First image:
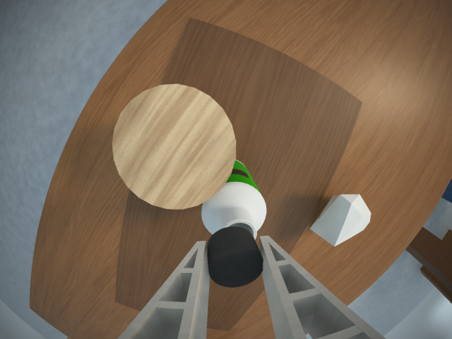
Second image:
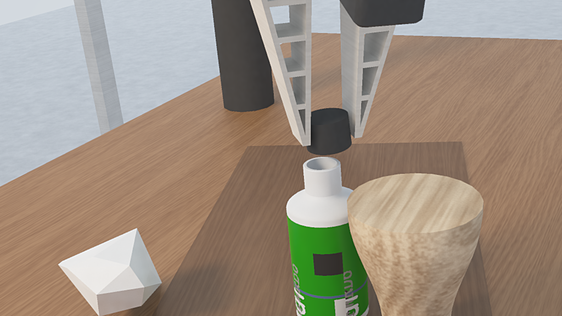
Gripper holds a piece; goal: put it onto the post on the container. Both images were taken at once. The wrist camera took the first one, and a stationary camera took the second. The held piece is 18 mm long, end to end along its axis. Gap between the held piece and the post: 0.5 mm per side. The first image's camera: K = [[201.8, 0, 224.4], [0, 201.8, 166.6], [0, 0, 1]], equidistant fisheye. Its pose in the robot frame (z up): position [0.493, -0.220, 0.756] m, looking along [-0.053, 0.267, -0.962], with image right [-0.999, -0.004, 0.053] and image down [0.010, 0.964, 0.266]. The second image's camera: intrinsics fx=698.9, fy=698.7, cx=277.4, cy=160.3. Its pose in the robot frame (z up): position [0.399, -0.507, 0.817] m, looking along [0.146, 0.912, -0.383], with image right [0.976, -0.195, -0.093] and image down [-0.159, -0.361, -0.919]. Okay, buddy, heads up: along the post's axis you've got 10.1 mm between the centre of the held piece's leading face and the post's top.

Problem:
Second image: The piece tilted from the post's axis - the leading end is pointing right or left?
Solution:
Right

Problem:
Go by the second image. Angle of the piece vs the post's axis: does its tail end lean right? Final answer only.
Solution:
No

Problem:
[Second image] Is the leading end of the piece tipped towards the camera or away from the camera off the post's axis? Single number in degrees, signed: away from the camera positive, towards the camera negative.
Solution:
2

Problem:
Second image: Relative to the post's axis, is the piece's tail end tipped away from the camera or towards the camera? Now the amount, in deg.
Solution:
Towards, 2°

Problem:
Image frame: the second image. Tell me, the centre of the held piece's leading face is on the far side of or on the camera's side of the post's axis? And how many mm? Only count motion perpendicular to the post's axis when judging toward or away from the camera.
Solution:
Far side, 0.9 mm

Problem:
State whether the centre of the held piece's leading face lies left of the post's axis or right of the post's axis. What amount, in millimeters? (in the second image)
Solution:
Right, 5.0 mm

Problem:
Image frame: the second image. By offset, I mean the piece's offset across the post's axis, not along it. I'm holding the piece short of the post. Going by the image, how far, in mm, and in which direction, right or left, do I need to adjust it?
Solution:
5.0 mm, left

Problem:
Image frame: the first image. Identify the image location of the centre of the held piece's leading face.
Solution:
(231, 246)

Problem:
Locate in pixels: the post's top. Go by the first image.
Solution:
(238, 235)

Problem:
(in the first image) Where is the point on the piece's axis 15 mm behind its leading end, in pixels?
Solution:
(235, 265)

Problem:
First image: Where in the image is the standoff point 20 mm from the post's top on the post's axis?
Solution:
(243, 258)

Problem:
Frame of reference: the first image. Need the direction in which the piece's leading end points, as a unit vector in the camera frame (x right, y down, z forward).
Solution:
[-0.12, -0.25, 0.96]

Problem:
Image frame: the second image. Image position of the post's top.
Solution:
(321, 163)

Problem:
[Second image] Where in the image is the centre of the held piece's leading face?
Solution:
(329, 145)

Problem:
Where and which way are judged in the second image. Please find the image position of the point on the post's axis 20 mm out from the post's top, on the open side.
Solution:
(319, 130)

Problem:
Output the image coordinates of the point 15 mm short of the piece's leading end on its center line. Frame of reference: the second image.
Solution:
(325, 121)

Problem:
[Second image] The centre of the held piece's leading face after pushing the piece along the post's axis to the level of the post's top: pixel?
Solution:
(330, 162)

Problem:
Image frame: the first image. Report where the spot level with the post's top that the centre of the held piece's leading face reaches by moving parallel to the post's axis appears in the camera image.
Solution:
(229, 235)

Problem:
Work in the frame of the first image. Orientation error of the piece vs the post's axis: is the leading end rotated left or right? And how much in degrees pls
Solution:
Left, 4°
